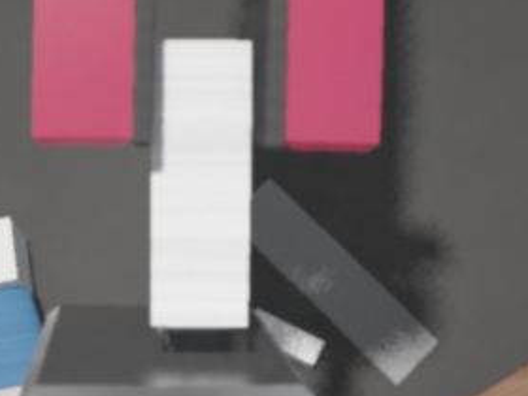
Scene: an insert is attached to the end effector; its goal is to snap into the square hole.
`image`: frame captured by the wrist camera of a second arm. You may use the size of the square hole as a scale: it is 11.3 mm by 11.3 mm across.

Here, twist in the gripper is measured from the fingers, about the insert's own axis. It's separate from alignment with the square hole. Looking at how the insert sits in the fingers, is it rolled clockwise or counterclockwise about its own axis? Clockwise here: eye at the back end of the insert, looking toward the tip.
clockwise
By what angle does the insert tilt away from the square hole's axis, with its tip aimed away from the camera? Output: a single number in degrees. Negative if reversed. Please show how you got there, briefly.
If it were straight, the insert would be seen about 77° from end-on
It's seen about 75° from end-on
Its back end leans 77 - 75 = 2° toward the camera, so its tip points away from the camera
=> 2
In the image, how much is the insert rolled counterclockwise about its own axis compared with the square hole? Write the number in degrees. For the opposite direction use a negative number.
-6
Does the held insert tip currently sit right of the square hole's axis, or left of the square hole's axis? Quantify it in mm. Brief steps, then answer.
Tip at (199, 313), square hole at (208, 339)
Gap along the axis ≈ 3.6 mm
Pushed straight in, it lands at (199, 342)
Its miss has a component of 9.2 px left
Scale that way ≈ 8.23 px/mm
Offset = 9.2 / 8.23 = 1.1 mm
=> 1.1 mm left
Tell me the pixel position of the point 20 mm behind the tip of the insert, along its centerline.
(201, 146)
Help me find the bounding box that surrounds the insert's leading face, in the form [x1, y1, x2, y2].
[151, 302, 246, 326]
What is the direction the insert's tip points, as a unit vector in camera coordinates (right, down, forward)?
[0.00, 0.98, 0.18]
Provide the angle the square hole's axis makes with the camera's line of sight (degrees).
75
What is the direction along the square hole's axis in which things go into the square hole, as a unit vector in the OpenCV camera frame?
[-0.02, 0.99, 0.16]
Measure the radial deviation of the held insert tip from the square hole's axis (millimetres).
1.9
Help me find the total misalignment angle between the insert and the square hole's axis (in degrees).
2
